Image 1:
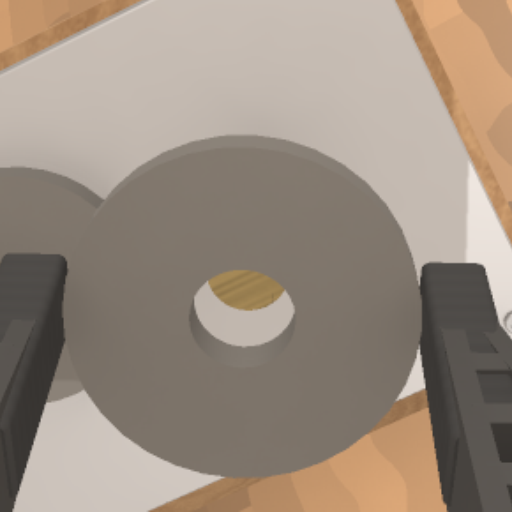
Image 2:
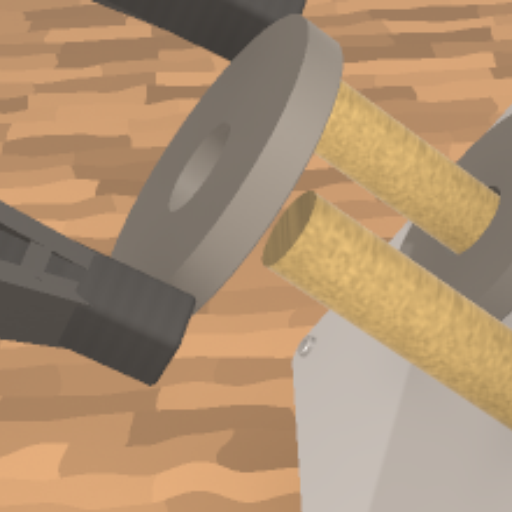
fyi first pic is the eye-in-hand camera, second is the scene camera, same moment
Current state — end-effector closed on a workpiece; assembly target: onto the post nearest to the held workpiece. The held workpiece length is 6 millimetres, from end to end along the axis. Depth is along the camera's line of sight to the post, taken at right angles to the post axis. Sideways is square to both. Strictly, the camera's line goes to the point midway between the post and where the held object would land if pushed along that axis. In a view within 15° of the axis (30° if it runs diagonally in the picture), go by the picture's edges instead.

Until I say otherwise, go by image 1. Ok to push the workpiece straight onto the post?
Yes. It's lined up and straight, so guide it straight on.
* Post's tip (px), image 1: [248, 272]
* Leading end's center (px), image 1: [244, 299]
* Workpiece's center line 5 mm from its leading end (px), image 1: [242, 317]
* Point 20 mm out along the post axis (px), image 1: [240, 341]
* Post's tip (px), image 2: [288, 228]
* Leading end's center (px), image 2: [234, 190]
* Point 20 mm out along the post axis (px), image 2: [162, 142]
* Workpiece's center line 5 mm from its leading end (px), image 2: [202, 168]
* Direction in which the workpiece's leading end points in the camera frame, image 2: [0.80, 0.47, 0.36]
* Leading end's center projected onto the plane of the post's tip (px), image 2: [288, 228]
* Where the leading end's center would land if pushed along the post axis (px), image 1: [248, 271]
